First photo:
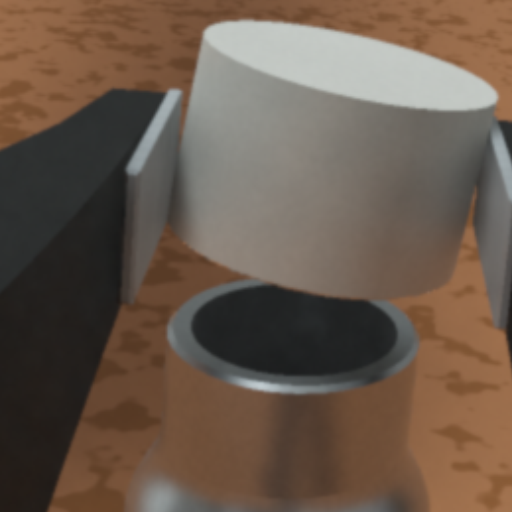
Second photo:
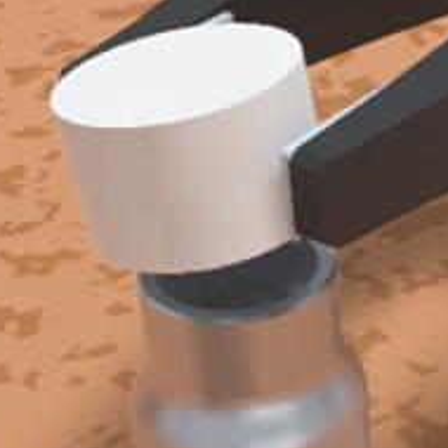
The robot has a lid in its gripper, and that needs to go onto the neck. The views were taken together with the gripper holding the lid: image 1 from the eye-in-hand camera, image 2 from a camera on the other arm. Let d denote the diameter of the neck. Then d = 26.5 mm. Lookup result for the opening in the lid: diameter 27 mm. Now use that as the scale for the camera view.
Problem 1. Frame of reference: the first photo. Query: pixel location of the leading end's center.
[312, 240]

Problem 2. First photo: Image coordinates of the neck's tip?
[295, 327]

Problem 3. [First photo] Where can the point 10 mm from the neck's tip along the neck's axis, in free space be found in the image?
[303, 238]

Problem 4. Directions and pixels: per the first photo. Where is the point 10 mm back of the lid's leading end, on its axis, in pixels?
[332, 151]

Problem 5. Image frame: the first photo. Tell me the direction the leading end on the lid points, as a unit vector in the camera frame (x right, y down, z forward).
[-0.24, 0.96, 0.17]

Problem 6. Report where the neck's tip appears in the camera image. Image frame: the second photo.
[237, 265]

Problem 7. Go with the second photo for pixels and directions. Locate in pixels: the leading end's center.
[213, 212]

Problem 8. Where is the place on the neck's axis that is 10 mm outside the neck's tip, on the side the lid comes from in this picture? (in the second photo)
[231, 199]

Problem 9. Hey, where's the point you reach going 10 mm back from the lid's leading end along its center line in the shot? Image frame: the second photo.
[195, 142]

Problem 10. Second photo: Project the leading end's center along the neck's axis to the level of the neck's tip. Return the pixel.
[219, 271]

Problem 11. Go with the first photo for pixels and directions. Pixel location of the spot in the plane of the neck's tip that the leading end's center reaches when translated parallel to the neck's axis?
[305, 317]

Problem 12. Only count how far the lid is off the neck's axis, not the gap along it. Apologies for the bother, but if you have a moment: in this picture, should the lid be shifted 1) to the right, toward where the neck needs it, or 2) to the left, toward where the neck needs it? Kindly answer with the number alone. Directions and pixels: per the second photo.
1

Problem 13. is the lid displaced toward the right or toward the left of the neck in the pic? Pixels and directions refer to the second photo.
toward the left

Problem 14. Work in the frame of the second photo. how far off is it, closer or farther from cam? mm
closer, 1.0 mm

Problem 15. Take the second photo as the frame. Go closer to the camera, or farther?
Farther.

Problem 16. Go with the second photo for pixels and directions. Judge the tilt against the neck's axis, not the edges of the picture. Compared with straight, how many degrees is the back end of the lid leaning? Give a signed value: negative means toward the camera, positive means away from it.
+3.1°

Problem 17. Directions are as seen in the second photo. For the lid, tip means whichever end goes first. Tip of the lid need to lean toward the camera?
No

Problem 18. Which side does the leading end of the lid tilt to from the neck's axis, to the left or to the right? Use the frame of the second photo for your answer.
Right

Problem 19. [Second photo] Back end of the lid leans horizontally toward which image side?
Left

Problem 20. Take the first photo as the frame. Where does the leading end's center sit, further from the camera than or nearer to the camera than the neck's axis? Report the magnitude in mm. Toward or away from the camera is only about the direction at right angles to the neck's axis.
Further, 2.4 mm

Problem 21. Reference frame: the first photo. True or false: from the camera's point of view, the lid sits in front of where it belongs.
False
